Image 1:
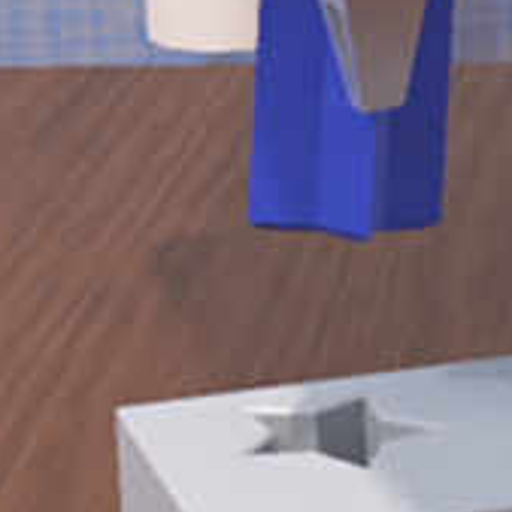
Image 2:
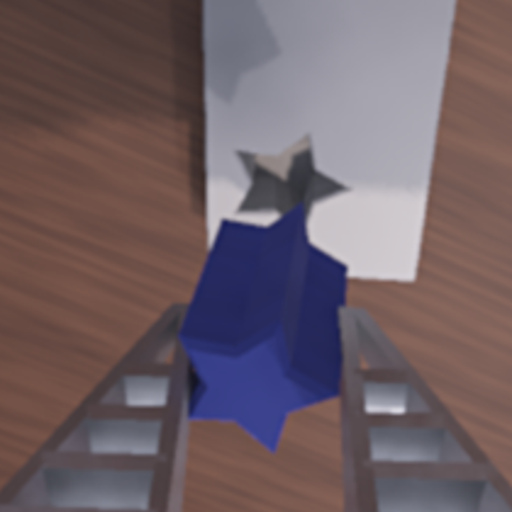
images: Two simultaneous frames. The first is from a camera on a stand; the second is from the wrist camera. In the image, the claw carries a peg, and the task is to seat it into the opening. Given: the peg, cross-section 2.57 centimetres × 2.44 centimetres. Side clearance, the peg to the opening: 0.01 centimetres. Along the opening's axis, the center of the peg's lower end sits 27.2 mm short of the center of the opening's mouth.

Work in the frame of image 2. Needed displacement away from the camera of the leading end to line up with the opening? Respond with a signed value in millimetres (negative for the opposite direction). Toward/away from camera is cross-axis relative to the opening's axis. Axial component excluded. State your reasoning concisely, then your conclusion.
Image 2: leading end at [278, 255], opening at [285, 185]
Image 1: leading end at [334, 224], opening at [332, 428]
Let g be the gap along the axis, d the offset away from image 2's camera, and s the offset to the right in image 2
s ≈ -0.1 mm
In image 2 it looks 13.6 mm out along the axis: 0.54 g + 0.84 d = 13.6
In image 1 it looks 25.5 mm out along the axis: 0.93 g - 0.09 d - 0.35 s = 25.5
Solving: g = 27.3 mm, d = -1.3 mm
Final answer: 1.3
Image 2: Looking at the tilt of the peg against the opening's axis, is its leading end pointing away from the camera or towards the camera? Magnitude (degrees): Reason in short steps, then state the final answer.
Leading end at [278, 255]
30 mm back along its center line: [257, 352]
If it were straight, that would be at [267, 369]
The difference has a component of 15.0 px towards the camera
At about 4.51 px/mm, that's 15.0 / 4.51 = 3.3 mm
Its rear end leans asin(3.3 / 30) = 6° that way, so its leading end points away from the camera
Final answer: Away, 6°
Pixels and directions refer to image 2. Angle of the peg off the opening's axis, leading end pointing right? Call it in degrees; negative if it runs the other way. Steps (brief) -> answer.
Leading end at [278, 255]
30 mm back along its center line: [257, 352]
If it were straight, that would be at [267, 369]
The difference has a component of 11.4 px left
At about 6.24 px/mm, that's 11.4 / 6.24 = 1.8 mm
Its rear end leans asin(1.8 / 30) = 3° that way, so its leading end points right
Final answer: 3
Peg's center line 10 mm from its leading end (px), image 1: [338, 147]
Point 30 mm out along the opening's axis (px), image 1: [323, 204]
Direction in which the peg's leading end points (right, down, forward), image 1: [-0.05, 1.00, 0.09]
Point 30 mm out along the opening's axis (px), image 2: [277, 270]
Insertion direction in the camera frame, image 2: [0.08, -0.52, 0.85]
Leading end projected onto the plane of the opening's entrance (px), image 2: [285, 180]
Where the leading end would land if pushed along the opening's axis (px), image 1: [342, 427]
